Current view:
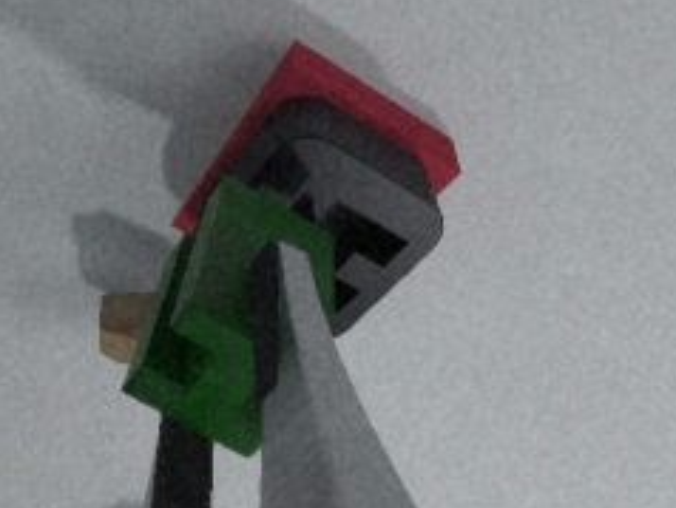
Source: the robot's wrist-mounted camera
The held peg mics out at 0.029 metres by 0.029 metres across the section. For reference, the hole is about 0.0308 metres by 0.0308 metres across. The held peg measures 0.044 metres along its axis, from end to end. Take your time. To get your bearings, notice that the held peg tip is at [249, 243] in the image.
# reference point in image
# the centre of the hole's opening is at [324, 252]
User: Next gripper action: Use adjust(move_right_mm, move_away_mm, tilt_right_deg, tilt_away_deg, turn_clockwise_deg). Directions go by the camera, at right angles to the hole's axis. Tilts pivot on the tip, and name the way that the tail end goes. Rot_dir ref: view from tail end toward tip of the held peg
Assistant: adjust(18.9, 11.6, 3, 2, 3)
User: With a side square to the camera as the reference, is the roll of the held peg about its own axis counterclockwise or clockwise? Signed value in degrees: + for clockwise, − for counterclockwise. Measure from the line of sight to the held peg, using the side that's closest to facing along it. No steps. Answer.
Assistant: 22
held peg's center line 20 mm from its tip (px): [238, 299]
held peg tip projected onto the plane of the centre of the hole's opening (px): [251, 215]
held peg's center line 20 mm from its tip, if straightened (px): [244, 302]
